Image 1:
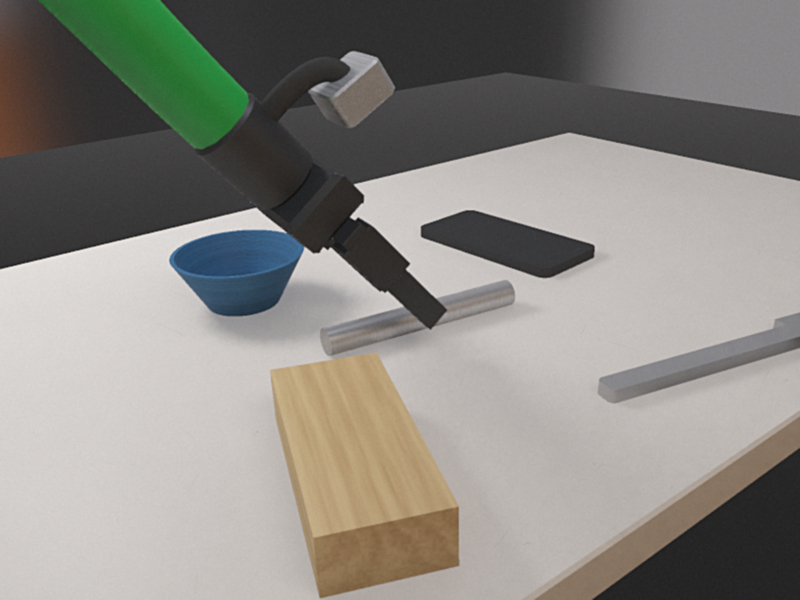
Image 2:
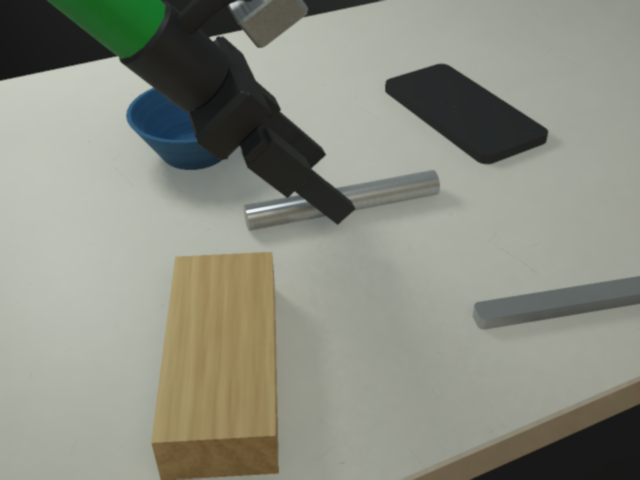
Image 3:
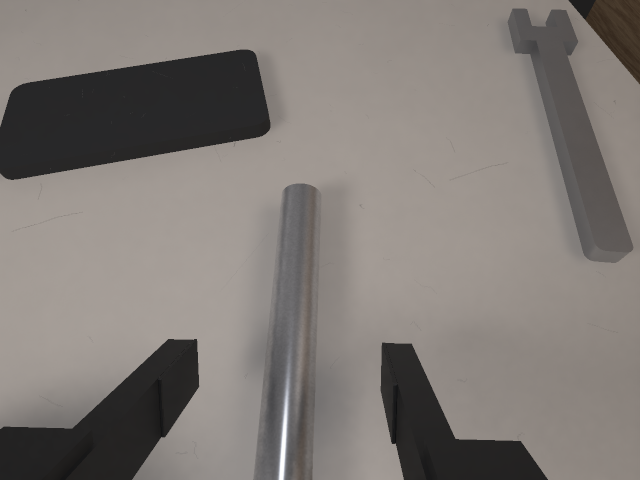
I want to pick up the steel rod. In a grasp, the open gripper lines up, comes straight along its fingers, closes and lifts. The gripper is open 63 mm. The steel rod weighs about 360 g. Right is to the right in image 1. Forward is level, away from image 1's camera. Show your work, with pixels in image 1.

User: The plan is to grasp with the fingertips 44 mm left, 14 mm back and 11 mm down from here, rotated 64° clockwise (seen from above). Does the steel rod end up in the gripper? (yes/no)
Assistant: Open fingertips: (317, 340) and (374, 306)
Their height above the table: 16 mm
Way in: clear.
The fingers overlap it by 6 mm from their tips.
They meet a corner or a slope.
That's too steep for friction to hold.
Answer: no
